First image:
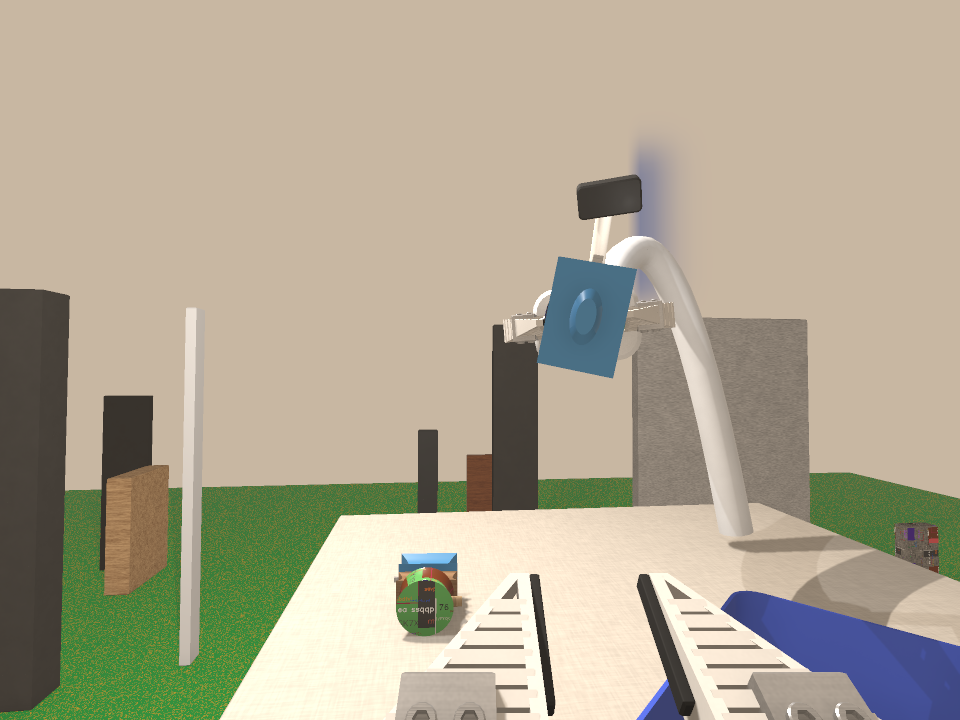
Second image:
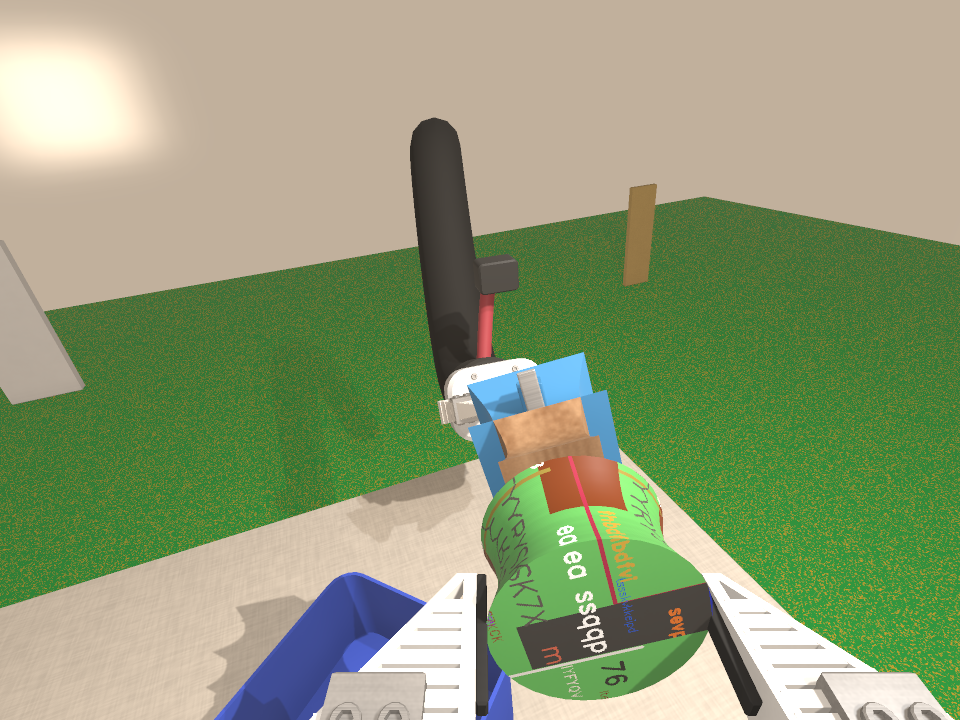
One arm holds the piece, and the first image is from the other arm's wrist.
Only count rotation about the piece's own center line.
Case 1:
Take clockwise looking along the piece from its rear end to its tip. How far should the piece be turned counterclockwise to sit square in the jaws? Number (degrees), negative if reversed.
-16

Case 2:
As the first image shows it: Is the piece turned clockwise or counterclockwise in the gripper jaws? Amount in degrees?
Clockwise, 16 degrees
